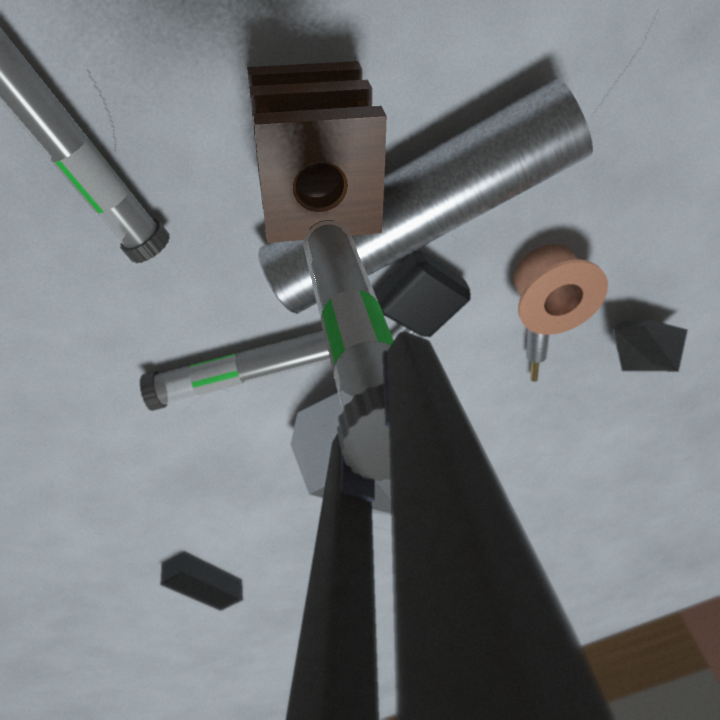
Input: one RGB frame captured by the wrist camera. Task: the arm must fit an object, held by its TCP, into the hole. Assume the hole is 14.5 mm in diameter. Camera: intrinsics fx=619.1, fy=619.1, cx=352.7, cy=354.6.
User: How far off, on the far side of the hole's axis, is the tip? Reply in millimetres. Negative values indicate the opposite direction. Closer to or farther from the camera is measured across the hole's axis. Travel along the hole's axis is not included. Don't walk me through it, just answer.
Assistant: +6.4

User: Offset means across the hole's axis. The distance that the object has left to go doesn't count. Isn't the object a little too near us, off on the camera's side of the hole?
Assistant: No

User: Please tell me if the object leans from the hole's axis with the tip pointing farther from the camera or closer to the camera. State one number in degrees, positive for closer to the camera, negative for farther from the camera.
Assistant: -9

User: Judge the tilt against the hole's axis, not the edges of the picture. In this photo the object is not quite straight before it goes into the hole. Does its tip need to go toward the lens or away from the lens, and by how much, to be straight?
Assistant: Toward the lens, 9°

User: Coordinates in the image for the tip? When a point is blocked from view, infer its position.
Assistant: x=327, y=241

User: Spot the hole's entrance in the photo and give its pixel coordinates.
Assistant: x=320, y=187

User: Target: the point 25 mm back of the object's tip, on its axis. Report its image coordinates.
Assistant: x=340, y=282

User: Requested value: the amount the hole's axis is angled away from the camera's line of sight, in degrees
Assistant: 29

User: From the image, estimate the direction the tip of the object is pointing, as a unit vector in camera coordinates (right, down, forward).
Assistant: [-0.16, -0.56, 0.81]

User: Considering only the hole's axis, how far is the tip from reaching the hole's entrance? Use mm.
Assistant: 18.7 mm

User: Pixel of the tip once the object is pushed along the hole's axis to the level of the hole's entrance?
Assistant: x=318, y=207

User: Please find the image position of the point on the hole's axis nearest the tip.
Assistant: x=329, y=220
